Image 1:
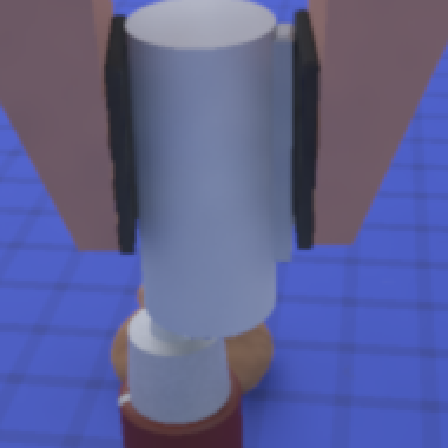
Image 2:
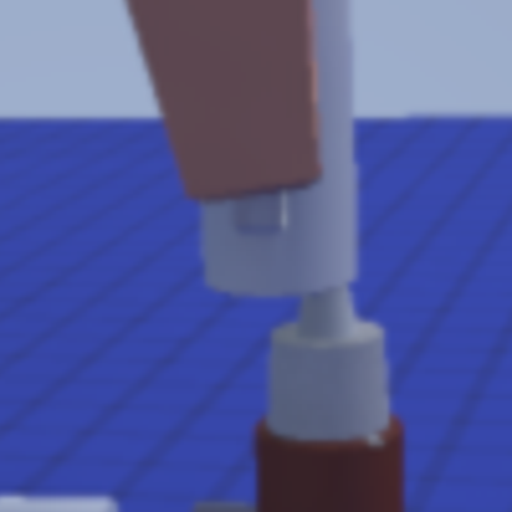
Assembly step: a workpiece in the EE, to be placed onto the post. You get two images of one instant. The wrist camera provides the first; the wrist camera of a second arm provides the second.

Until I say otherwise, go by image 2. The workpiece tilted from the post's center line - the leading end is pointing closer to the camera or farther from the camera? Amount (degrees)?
farther, 1°
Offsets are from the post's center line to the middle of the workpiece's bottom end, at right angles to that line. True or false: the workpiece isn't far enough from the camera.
True
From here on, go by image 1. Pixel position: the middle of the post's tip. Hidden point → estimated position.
[172, 282]
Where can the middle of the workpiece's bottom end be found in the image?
[209, 299]
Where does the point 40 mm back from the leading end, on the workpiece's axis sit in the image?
[201, 37]
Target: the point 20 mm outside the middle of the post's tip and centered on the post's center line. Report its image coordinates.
[164, 162]
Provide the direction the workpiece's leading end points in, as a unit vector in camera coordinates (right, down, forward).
[0.02, 0.89, 0.45]
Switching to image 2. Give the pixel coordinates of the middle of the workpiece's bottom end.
[280, 279]
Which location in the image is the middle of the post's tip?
[325, 271]
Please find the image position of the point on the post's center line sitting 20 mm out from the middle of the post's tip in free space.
[322, 111]
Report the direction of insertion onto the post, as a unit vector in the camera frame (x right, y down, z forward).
[0.05, 0.94, 0.33]
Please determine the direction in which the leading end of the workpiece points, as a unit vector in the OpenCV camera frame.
[0.06, 0.94, 0.34]
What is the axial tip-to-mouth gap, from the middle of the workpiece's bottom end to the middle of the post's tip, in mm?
0 mm
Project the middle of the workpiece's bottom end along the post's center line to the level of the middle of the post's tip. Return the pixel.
[280, 281]
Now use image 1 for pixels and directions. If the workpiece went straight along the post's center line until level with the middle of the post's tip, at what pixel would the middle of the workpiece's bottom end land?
[210, 301]
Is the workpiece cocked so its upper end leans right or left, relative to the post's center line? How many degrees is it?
right, 1°
